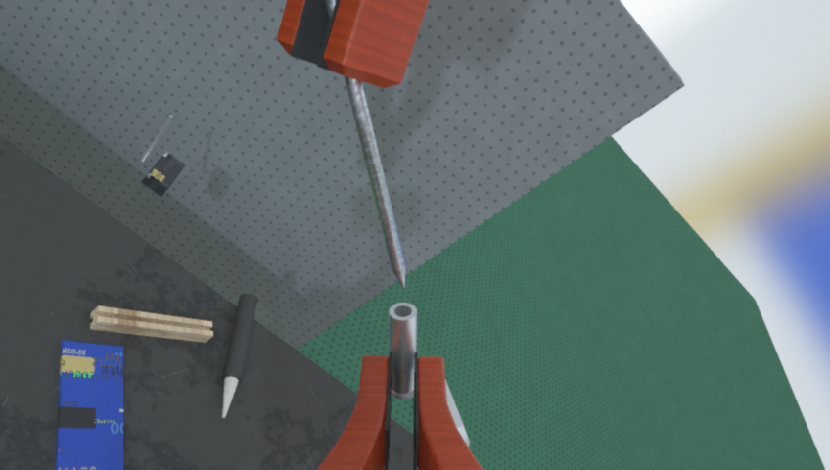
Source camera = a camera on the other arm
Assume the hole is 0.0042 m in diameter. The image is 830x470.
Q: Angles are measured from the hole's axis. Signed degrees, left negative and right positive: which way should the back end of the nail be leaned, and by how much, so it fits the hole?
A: +12°

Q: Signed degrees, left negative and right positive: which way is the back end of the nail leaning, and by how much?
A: -12°

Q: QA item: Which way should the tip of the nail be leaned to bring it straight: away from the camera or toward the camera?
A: The tip should be leaned 14° away from the camera.

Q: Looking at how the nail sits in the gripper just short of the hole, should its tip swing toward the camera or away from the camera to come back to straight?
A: Its tip should swing 14° away from the camera.

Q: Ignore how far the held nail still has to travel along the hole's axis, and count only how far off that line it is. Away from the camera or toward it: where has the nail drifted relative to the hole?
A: Toward it
